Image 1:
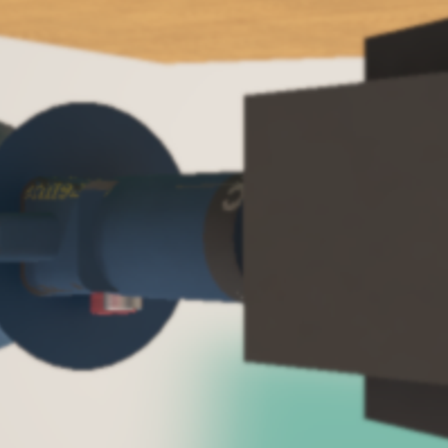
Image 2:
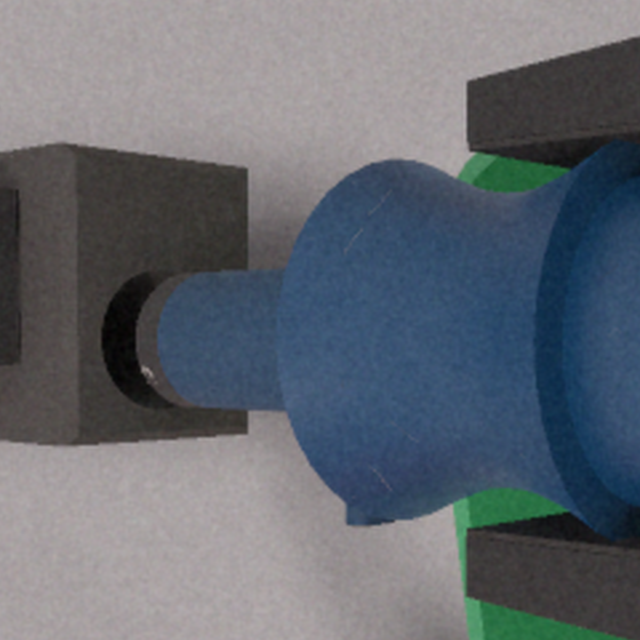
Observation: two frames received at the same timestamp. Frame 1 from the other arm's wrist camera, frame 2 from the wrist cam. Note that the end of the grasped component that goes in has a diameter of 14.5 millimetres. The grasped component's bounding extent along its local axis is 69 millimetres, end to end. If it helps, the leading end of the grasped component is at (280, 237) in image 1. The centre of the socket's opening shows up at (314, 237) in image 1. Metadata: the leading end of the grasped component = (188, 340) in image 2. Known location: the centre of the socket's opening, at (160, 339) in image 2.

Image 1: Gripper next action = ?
It's lined up and straight, so guide it straight in.
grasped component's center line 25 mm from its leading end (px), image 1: (131, 236)
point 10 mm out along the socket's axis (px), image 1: (246, 237)
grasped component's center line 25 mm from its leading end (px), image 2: (353, 340)
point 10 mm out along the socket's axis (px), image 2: (219, 340)
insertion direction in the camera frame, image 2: [-0.77, -0.03, 0.63]
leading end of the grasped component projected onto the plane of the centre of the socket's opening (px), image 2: (160, 339)
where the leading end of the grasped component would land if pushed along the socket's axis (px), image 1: (314, 237)
